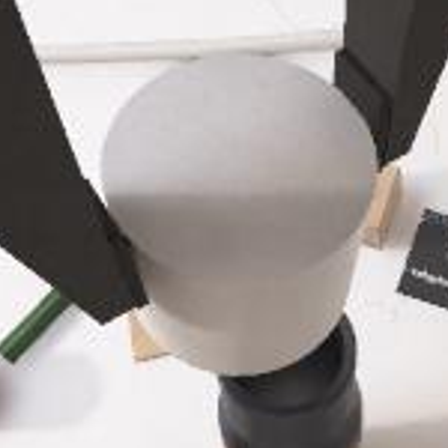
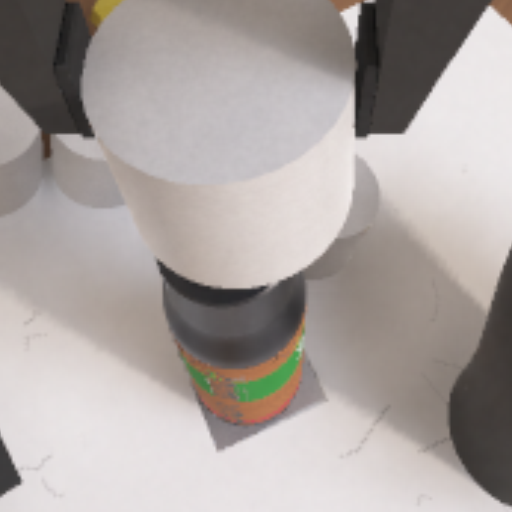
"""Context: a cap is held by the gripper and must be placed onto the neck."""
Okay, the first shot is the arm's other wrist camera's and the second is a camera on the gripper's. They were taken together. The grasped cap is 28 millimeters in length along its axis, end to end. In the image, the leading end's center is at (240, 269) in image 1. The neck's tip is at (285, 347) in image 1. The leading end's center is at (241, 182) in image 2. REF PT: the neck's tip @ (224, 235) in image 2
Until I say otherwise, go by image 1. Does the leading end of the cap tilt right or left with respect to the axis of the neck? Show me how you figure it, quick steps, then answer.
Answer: Leading end at (240, 269)
20 mm back along its center line: (240, 195)
If it were straight, that would be at (227, 191)
The difference has a component of 12.3 px right
At about 8.19 px/mm, that's 12.3 / 8.19 = 1.5 mm
Its back end leans asin(1.5 / 20) = 4° that way, so its leading end points left
Answer: left
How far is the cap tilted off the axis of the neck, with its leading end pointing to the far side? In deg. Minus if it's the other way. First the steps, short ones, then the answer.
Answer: Leading end at (240, 269)
20 mm back along its center line: (240, 195)
If it were straight, that would be at (227, 191)
The difference has a component of 5.3 px to the near side
At about 6.76 px/mm, that's 5.3 / 6.76 = 0.8 mm
Its back end leans asin(0.8 / 20) = 2° that way, so its leading end points to the far side
Answer: +2
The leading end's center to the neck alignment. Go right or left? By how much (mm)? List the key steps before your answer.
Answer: Leading end at (240, 269), neck at (285, 347)
Gap along the axis ≈ 27.7 mm
Pushed straight on, it lands at (253, 347)
Its miss has a component of 31.2 px left
Scale that way ≈ 5.89 px/mm
Offset = 31.2 / 5.89 = 5.3 mm
Answer: right, 5.3 mm
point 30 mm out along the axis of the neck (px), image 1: (277, 262)
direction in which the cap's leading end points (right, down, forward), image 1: [-0.07, 0.54, 0.84]
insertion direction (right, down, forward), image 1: [0.01, 0.57, 0.82]
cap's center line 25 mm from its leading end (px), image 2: (221, 78)
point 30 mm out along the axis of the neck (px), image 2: (210, 155)
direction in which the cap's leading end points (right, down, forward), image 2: [0.05, 0.59, 0.80]
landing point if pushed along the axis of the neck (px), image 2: (249, 252)
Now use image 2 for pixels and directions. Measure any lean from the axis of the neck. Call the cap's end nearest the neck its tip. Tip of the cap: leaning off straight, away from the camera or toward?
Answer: Toward
